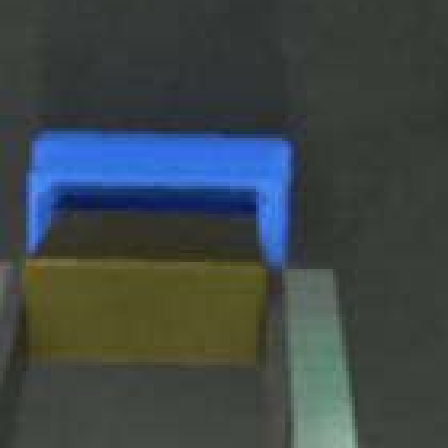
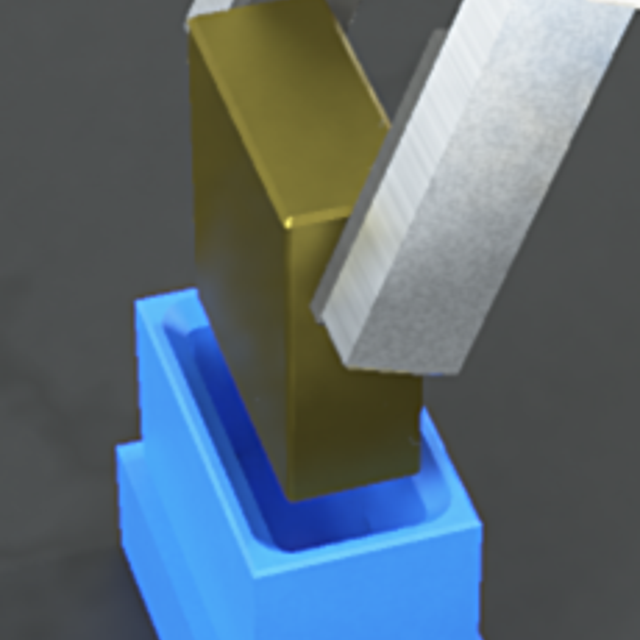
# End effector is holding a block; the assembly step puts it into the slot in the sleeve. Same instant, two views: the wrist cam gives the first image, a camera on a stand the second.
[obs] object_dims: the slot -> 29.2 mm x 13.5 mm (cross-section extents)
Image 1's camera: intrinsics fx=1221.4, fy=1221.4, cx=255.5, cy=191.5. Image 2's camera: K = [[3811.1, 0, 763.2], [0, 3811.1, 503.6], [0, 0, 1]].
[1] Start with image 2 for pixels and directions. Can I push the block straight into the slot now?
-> Yes. It's lined up and straight, so guide it straight in.
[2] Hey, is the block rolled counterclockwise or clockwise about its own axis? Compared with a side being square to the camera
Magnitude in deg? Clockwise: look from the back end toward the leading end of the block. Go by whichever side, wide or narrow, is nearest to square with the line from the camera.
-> Counterclockwise, 17 degrees
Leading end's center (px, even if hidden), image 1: [157, 253]
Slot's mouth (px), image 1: [155, 247]
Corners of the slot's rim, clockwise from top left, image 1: [50, 197], [260, 202], [257, 296], [50, 291]
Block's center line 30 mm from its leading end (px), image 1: [145, 310]
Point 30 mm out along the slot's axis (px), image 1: [143, 301]
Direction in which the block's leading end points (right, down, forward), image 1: [-0.03, -0.17, 0.99]
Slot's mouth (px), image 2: [304, 407]
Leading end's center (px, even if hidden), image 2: [306, 385]
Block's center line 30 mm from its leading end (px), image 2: [304, 115]
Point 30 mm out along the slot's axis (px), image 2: [301, 139]
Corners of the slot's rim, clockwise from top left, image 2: [180, 314], [327, 283], [432, 504], [279, 540]
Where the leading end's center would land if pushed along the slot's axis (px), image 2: [306, 403]
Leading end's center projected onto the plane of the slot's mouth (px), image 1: [157, 250]
